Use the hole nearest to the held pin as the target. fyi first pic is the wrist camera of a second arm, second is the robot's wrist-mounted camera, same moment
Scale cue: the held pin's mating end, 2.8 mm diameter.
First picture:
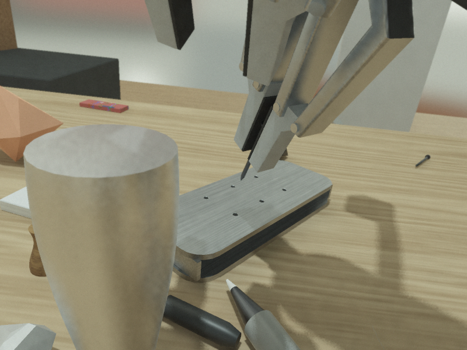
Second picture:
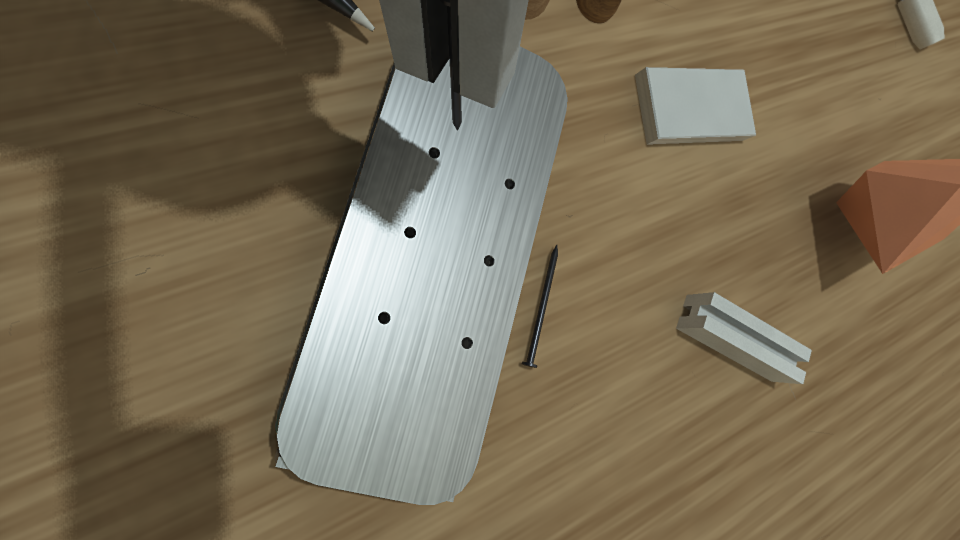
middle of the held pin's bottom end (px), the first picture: [240, 180]
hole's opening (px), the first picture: [235, 214]
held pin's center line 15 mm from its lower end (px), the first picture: [247, 165]
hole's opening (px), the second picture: [434, 152]
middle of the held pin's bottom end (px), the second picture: [457, 130]
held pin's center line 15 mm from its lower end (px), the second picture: [456, 97]
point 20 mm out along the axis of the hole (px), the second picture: [453, 133]
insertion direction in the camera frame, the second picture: [-0.37, 0.11, 0.92]
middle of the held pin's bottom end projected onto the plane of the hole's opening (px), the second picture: [432, 155]
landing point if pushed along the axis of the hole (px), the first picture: [237, 213]
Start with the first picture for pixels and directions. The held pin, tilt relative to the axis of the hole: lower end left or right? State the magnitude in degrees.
left, 12°
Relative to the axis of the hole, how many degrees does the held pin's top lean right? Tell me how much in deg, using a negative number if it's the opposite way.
12
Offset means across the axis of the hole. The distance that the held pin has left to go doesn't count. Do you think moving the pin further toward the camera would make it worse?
No
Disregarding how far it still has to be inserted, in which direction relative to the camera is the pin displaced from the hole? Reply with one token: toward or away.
away
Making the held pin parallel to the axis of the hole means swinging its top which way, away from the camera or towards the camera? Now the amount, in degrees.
away, 22°
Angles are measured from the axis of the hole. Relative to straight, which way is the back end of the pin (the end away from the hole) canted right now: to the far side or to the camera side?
Camera side
